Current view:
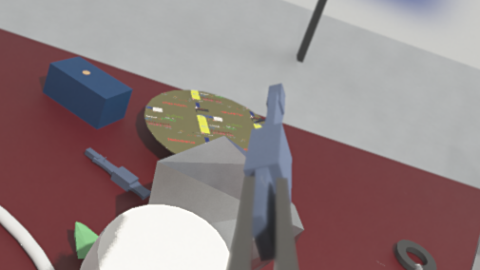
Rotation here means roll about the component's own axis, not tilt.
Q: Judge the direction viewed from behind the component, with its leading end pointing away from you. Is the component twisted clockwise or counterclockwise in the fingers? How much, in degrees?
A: counterclockwise, 17 degrees
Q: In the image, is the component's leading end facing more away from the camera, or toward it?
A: away
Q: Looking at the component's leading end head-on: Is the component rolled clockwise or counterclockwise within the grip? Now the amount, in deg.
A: clockwise, 17 degrees
